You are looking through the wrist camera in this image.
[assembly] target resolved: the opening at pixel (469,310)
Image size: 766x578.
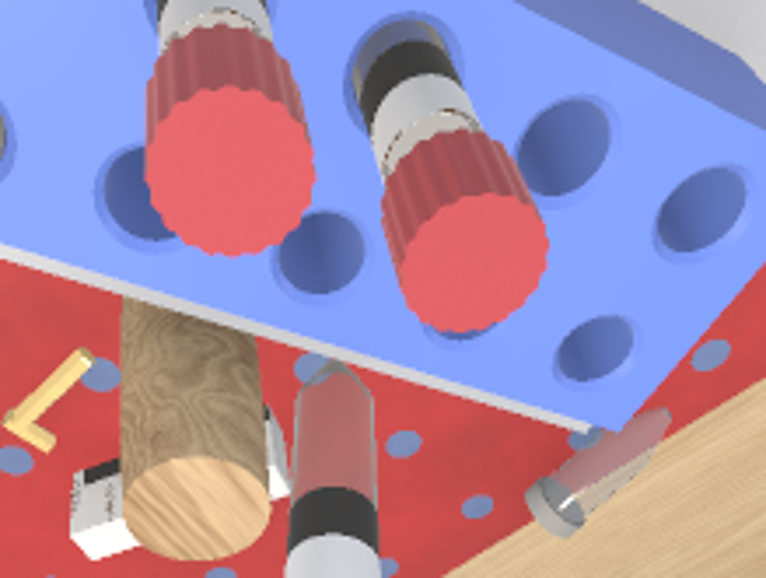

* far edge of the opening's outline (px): (476, 343)
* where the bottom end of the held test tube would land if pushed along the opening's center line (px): (333, 359)

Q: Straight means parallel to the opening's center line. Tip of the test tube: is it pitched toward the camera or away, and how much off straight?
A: Away, 6.5°
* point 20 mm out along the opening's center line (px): (494, 378)
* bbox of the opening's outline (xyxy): [429, 273, 510, 345]
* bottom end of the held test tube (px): (334, 366)
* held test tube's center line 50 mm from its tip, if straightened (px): (373, 562)
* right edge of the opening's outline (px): (510, 297)

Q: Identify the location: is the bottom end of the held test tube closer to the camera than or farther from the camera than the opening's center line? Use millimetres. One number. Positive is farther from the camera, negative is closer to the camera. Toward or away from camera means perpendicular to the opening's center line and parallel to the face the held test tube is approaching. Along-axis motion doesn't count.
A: 0.8
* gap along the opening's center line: 2.2 mm

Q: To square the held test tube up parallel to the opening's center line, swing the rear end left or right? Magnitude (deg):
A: right, 5.9°

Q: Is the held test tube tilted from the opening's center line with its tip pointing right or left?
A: right
